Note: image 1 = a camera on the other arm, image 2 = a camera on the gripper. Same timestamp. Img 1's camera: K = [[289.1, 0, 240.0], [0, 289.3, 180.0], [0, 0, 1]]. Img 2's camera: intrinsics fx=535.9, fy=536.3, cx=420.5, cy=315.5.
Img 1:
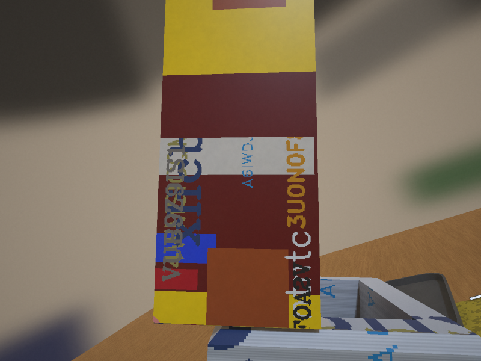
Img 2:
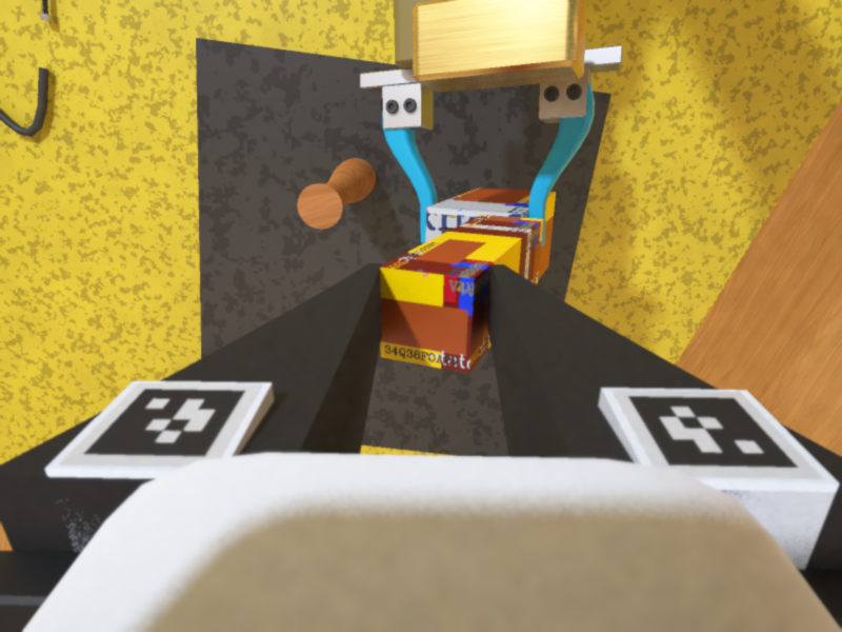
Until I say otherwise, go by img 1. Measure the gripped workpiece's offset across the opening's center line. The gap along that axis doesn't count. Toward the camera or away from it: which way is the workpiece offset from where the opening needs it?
Toward
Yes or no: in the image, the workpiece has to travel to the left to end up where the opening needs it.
No
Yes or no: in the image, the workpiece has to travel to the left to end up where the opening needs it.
No
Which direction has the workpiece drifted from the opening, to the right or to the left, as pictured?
It has drifted to the left.
